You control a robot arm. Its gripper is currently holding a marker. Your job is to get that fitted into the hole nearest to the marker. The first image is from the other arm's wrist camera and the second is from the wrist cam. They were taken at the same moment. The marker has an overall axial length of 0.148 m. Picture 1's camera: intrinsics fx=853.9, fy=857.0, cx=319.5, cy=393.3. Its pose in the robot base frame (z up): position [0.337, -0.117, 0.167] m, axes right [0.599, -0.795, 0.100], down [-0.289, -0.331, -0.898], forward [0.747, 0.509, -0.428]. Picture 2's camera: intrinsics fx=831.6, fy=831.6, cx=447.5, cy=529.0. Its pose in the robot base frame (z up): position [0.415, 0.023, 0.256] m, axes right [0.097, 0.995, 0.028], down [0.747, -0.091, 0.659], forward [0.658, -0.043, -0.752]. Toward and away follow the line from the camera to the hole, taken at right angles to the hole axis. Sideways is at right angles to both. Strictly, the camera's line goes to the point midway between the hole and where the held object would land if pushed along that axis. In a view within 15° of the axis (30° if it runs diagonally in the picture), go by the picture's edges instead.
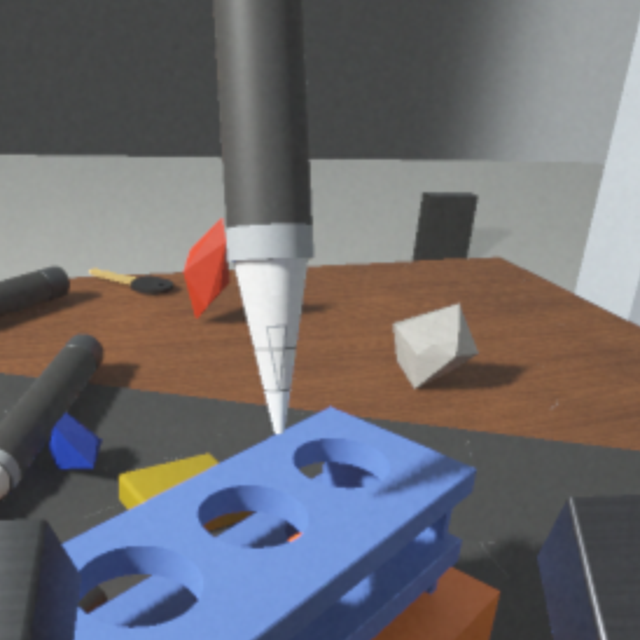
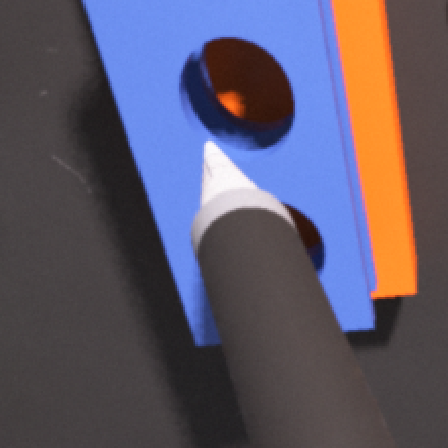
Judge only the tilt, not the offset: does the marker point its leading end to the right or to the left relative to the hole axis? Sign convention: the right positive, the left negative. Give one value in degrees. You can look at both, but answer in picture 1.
8
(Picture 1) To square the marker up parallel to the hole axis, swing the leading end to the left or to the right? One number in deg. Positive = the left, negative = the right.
8
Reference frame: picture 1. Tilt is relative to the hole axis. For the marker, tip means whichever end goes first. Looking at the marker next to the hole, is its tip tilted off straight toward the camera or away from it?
Its tip is tilted off toward the camera.
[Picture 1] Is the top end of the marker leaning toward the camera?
No
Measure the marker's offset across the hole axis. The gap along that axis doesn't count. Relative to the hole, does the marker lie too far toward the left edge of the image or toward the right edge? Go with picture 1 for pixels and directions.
It lies too far toward the right edge.
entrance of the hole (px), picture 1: [253, 514]
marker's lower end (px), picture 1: [279, 433]
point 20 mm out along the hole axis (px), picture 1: [260, 432]
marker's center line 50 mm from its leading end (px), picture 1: [267, 183]
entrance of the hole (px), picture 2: [237, 101]
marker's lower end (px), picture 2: [209, 146]
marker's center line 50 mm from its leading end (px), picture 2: [261, 284]
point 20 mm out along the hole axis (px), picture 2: [221, 129]
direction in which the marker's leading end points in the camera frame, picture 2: [-0.34, -0.72, 0.61]
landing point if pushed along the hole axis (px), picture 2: [227, 116]
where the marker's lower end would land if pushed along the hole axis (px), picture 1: [272, 515]
